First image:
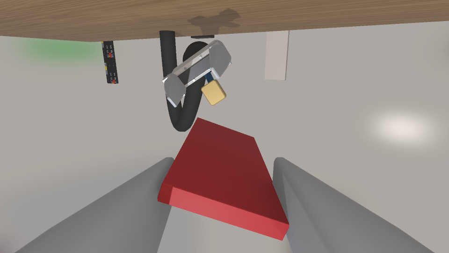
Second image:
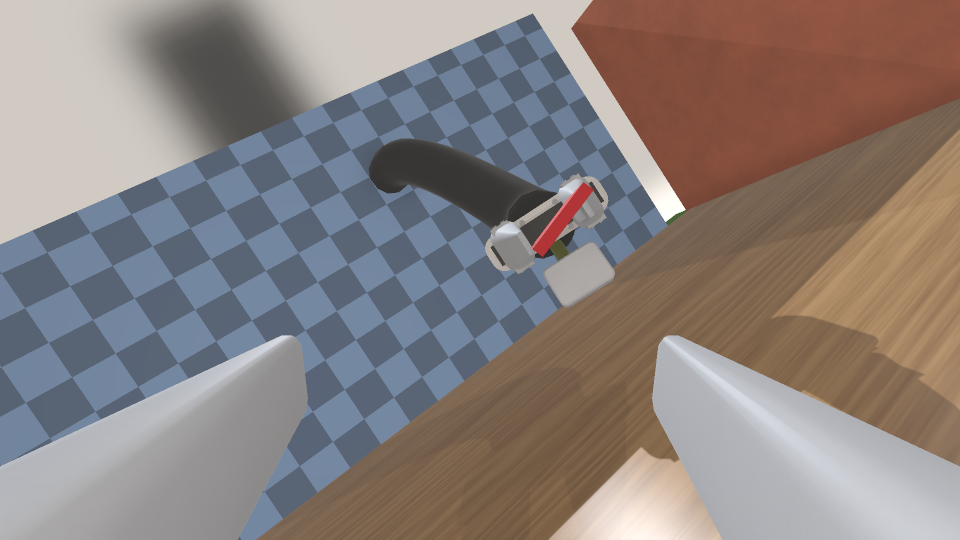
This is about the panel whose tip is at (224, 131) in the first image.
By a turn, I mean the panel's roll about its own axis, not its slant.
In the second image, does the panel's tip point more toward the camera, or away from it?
Toward
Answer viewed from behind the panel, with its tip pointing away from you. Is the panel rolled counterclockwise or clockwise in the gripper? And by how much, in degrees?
Clockwise, 20 deg
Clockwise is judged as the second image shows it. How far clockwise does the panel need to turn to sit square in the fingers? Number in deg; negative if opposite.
20
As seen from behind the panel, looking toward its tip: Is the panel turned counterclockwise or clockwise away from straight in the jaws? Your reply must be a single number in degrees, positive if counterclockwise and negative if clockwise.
-20
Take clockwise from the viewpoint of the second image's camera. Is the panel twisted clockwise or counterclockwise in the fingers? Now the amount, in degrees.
Counterclockwise, 20 deg
